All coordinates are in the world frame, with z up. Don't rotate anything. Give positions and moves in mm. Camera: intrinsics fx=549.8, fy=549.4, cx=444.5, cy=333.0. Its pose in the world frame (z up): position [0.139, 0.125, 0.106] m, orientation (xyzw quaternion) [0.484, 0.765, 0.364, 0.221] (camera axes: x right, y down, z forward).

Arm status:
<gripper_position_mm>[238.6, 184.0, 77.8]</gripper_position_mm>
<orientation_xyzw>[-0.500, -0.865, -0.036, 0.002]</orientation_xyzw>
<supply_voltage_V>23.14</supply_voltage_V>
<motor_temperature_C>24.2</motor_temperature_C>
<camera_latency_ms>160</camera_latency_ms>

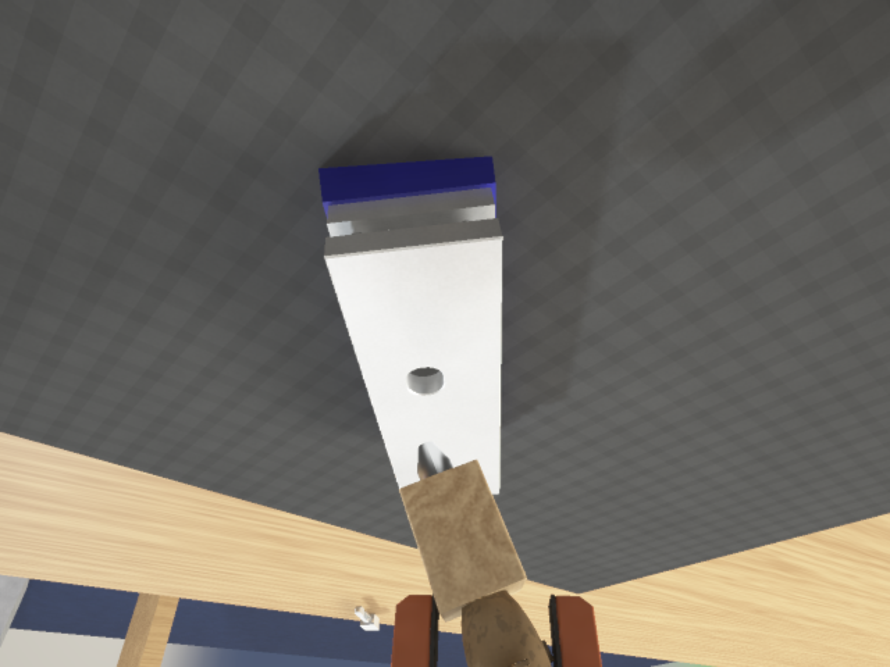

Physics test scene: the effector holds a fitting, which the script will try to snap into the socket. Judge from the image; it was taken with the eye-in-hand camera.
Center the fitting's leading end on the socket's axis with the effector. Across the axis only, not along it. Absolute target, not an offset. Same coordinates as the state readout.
[240.2, 185.9, 77.7]
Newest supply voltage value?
23.14 V
